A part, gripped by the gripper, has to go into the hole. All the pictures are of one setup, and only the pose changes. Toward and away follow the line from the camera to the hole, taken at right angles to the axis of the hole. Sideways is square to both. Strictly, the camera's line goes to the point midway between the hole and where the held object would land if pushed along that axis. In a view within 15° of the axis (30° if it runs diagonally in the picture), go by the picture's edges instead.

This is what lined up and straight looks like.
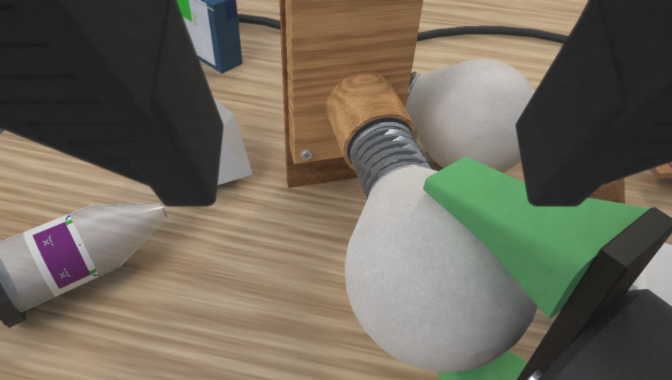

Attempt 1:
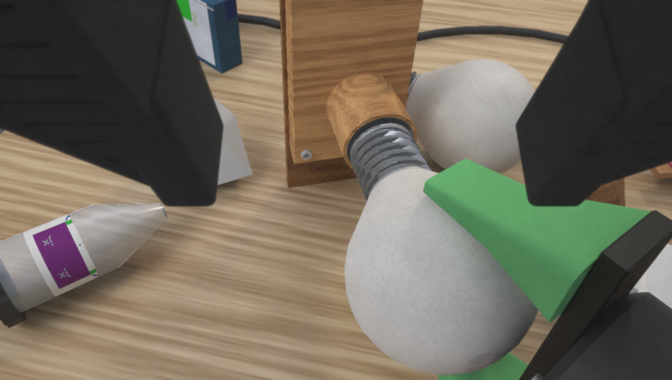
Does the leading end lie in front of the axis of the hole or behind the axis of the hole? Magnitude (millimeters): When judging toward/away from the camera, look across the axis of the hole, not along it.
0 mm

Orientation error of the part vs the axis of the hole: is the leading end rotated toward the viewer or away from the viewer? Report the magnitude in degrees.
0.0 degrees

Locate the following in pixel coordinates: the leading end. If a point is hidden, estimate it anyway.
[380, 148]

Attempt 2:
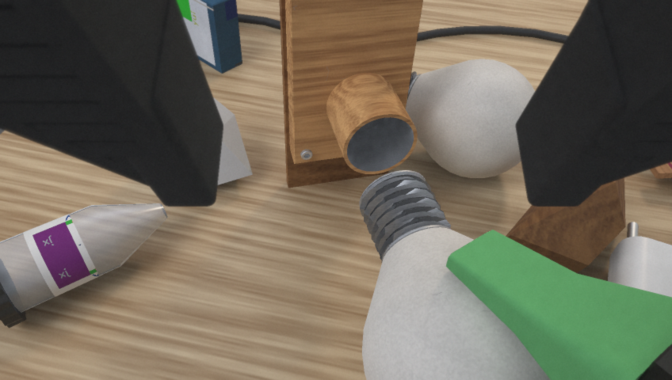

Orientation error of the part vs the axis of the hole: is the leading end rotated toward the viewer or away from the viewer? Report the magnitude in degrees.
4.0 degrees toward

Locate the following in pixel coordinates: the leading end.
[392, 193]

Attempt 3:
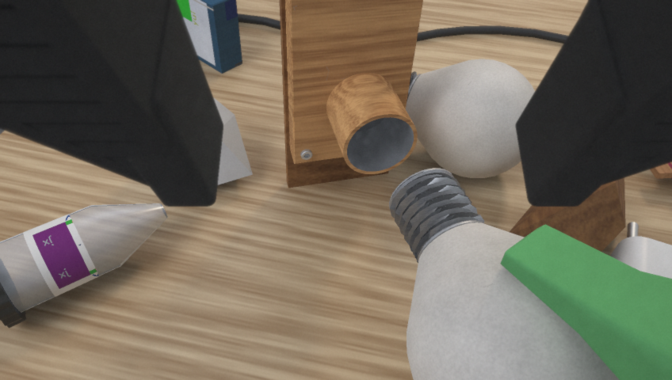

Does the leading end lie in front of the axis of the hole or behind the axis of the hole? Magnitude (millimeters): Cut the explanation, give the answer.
3 mm behind

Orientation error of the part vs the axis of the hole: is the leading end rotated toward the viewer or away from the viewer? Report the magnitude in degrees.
3.3 degrees toward

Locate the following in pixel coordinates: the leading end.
[421, 193]

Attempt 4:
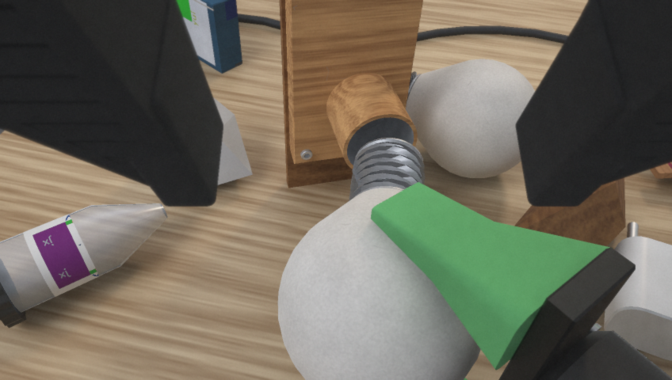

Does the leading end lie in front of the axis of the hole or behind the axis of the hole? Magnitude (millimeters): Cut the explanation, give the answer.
3 mm in front

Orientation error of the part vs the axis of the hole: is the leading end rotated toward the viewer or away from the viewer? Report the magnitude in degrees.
8.3 degrees away

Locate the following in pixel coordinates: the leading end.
[388, 163]

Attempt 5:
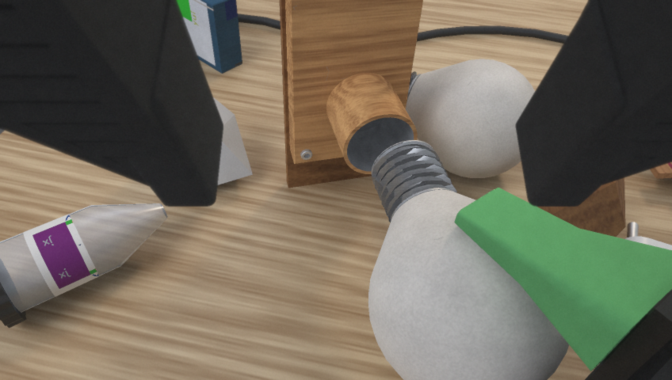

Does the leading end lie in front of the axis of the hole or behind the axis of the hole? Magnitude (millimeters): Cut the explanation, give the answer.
3 mm behind

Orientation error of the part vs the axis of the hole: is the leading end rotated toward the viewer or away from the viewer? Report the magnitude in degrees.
1.3 degrees toward

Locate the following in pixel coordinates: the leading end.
[403, 164]

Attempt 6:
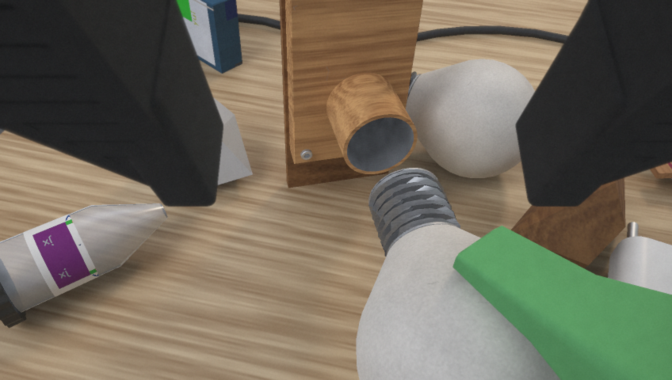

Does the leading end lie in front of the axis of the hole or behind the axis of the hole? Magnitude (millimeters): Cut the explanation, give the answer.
3 mm in front

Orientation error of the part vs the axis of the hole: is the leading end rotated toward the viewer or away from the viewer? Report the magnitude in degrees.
1.5 degrees away

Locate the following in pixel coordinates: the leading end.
[403, 193]

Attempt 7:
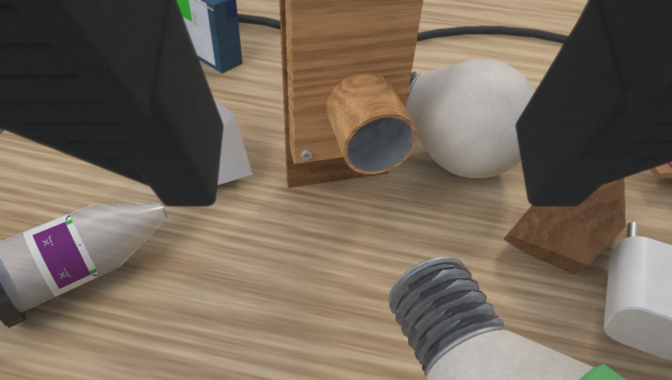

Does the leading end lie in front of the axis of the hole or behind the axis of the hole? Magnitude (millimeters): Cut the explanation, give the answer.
4 mm in front

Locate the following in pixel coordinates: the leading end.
[425, 283]
